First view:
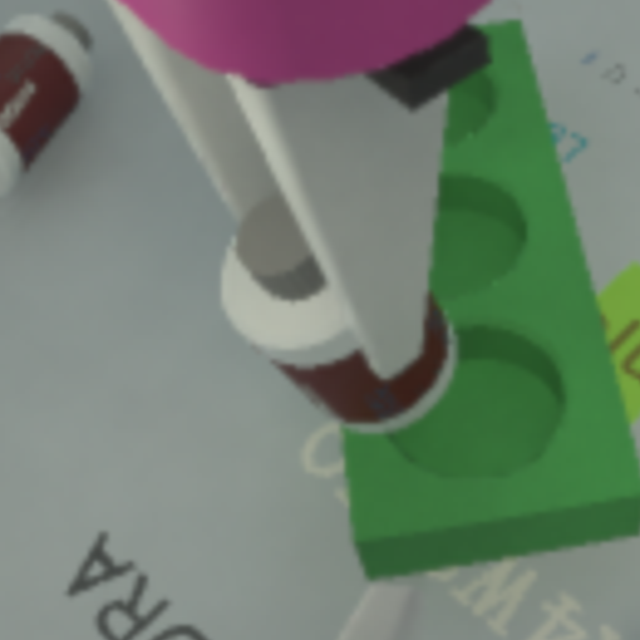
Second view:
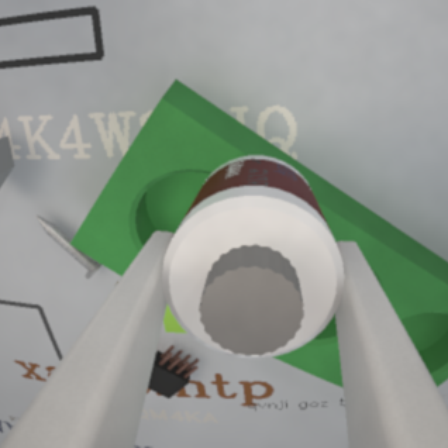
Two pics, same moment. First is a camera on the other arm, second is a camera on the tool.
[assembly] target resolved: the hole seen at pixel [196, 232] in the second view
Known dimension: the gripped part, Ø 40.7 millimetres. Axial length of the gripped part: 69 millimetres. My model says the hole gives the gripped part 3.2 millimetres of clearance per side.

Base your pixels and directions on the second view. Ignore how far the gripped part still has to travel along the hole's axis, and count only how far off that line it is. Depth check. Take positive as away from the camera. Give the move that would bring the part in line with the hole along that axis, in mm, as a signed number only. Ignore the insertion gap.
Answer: +15.3

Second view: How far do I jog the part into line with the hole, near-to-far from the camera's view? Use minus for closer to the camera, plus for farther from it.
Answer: +15.3 mm

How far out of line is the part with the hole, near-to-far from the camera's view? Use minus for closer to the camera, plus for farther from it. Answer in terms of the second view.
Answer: -15.3 mm

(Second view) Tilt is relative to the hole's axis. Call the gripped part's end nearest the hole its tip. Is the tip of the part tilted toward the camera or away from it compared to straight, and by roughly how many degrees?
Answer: Away from the camera, 15°

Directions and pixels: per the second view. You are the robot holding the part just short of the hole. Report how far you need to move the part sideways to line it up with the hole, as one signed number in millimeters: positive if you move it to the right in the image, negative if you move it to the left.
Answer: -19.2 mm

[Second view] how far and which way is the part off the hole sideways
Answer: 19.2 mm right
